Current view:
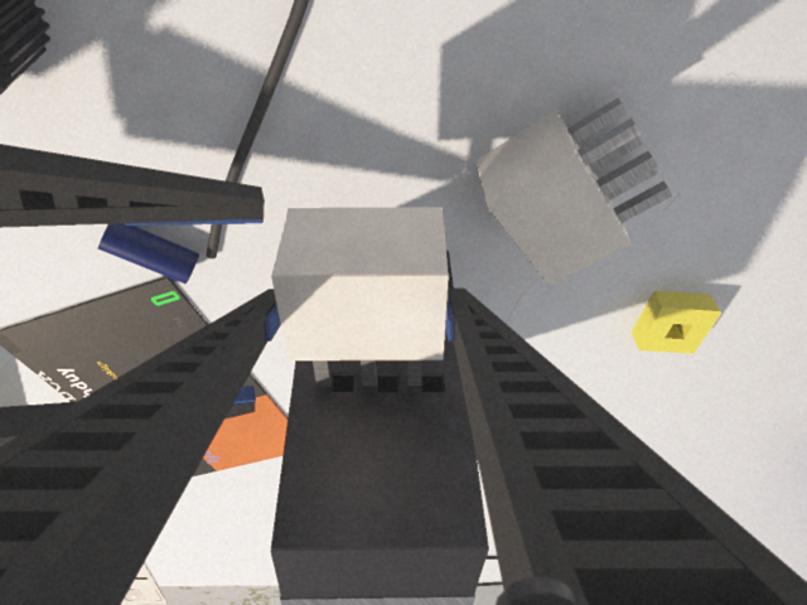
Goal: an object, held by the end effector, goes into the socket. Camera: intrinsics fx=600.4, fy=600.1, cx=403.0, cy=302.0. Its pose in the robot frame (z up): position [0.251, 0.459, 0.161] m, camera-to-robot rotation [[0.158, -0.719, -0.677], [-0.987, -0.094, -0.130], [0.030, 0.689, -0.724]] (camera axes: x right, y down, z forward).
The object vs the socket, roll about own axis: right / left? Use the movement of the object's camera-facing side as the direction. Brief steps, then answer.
Across its tip, its midline runs from [319, 363] to [421, 363]
Matched to the socket, that would run from [319, 364] to [421, 362]
So it's rolled about 2° left
Answer: Left
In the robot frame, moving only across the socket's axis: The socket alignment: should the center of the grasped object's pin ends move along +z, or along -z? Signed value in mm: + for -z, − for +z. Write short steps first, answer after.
Move right ≈ 4.7 mm, along [0.11, -0.99, 0.02]
Move farther from the camera ≈ 1.8 mm, along [0.00, -0.02, -1.00]
z: 4.7 × 0.02 + 1.8 × -1.0 = -1.7 mm
Answer: 1.7
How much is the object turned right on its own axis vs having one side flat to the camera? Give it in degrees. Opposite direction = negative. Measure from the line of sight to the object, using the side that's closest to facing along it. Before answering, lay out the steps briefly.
Across its tip, its midline runs from [319, 363] to [421, 363]
Square to the camera, that would run from [319, 366] to [420, 359]
So it's rolled about 5° left
Answer: -5
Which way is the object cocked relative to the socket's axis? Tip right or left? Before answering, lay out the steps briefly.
Tip at [370, 363]
30 mm back along its center line: [365, 280]
If it were straight, that would be at [371, 280]
The difference has a component of 6.4 px left
At about 4.21 px/mm, that's 6.4 / 4.21 = 1.5 mm
Its tail end leans asin(1.5 / 30) = 3° that way, so its tip points right
Answer: Right
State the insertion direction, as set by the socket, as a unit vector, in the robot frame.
[-0.99, -0.11, 0.00]
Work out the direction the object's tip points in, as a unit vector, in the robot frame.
[-0.99, -0.16, 0.00]
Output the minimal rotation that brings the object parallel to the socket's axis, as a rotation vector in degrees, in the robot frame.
[0, 0, -3]
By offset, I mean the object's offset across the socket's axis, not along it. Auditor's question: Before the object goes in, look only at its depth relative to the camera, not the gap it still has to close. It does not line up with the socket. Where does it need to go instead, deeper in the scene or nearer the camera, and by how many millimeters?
Deeper in the scene, 1.8 mm
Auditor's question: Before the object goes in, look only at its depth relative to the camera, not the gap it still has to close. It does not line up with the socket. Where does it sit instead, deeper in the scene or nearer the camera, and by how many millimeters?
Nearer the camera, 1.8 mm
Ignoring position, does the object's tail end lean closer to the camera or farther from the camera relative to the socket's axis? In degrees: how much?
0°
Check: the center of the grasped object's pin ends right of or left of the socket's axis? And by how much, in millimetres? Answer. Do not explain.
4.7 mm left
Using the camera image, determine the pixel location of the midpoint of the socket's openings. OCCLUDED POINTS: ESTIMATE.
[387, 365]
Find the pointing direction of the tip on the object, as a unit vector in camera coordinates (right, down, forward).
[0.00, 0.73, 0.69]
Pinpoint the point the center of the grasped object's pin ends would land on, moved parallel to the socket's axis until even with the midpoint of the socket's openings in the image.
[370, 369]
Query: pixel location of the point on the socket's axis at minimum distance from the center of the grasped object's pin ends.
[387, 358]
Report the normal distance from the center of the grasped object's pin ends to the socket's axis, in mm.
5.1
